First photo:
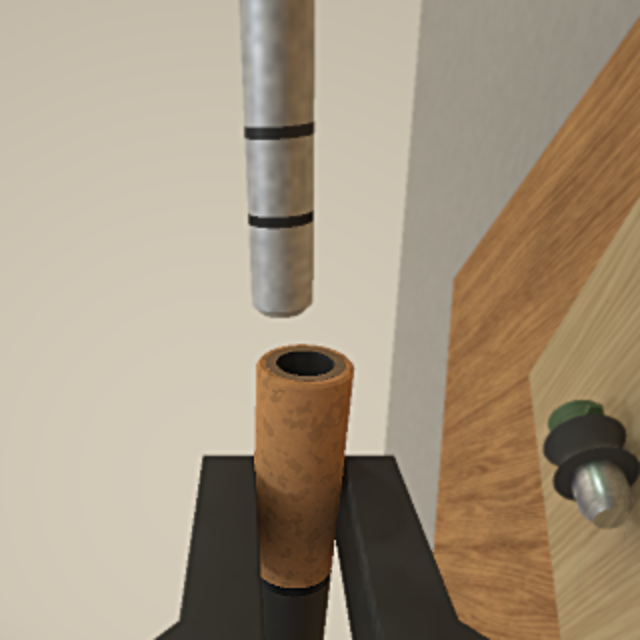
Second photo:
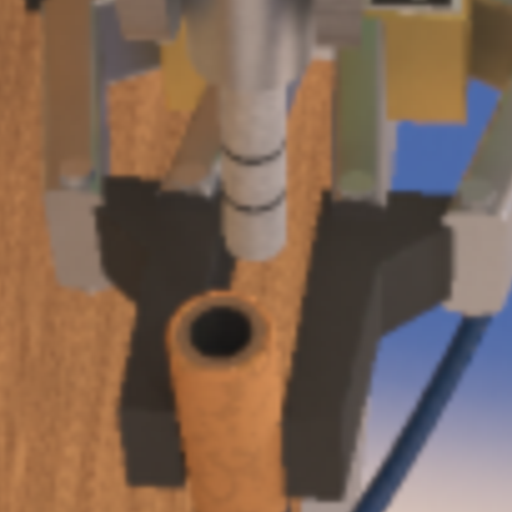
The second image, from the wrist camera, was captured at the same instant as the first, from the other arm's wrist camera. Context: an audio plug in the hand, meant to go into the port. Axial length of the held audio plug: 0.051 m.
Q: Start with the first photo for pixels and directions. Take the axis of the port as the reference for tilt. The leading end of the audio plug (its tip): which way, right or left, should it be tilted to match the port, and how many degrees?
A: Left, 3.6°
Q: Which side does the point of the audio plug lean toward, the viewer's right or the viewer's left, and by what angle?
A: The viewer's right, 3.6°
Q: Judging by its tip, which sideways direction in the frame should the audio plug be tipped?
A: Left
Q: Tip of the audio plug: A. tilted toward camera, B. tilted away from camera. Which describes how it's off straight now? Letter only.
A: A
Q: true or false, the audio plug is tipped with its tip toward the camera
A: true
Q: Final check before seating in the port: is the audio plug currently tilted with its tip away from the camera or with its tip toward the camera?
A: It is tilted with its tip 2.6° toward the camera.
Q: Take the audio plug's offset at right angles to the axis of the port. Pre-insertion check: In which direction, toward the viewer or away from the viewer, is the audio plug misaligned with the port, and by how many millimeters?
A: Toward the viewer, 6 mm
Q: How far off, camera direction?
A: 6 mm too close to the camera.
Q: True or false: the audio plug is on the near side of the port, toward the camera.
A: True
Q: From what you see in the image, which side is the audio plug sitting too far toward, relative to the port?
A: The left
